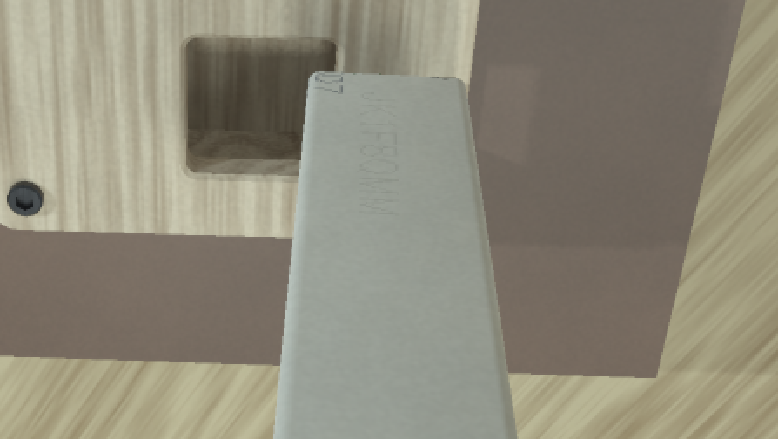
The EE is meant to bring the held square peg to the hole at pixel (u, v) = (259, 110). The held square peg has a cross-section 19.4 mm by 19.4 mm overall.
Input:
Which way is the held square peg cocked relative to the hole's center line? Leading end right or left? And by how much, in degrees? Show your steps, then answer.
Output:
Leading end at (381, 143)
50 mm back along its center line: (385, 380)
If it were straight, that would be at (416, 377)
The difference has a component of 31.1 px left
At about 10.58 px/mm, that's 31.1 / 10.58 = 2.9 mm
Its tail end leans asin(2.9 / 50) = 3° that way, so its leading end points right
Final answer: 3 degrees right

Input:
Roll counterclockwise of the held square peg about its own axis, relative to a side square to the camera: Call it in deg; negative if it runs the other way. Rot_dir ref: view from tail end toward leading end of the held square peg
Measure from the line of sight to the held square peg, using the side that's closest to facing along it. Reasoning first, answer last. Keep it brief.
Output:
Across its leading end, its midline runs from (309, 139) to (454, 147)
Square to the camera, that would run from (309, 145) to (454, 141)
So it's rolled about 5° clockwise
Final answer: -5
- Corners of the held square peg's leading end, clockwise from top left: (313, 73), (462, 80), (446, 209), (306, 201)
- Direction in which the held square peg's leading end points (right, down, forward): [0.12, -0.54, 0.84]
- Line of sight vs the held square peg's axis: 27 degrees
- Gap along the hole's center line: 9.2 mm
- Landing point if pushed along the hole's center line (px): (377, 112)
